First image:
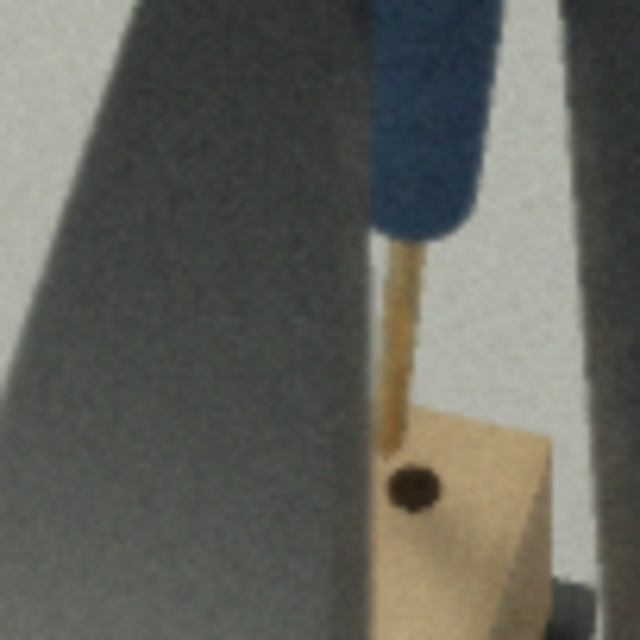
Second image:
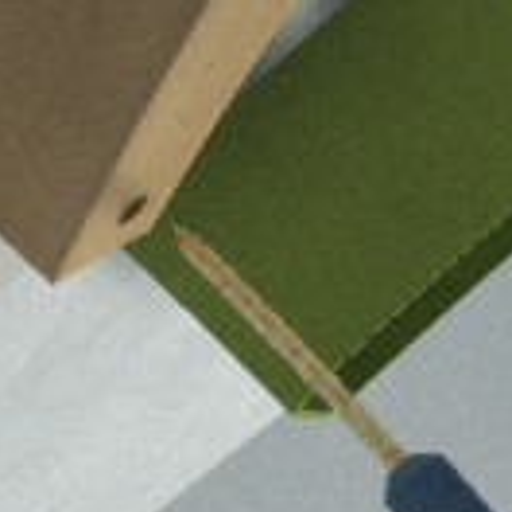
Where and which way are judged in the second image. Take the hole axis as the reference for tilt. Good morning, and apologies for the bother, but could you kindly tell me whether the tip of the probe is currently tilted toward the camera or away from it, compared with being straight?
Away
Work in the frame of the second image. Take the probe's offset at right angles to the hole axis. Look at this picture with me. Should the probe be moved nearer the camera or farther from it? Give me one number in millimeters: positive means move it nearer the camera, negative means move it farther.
+1 mm
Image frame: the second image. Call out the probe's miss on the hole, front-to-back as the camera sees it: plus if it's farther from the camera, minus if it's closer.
+1 mm
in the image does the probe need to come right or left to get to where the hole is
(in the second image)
left
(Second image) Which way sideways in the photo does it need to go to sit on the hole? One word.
left
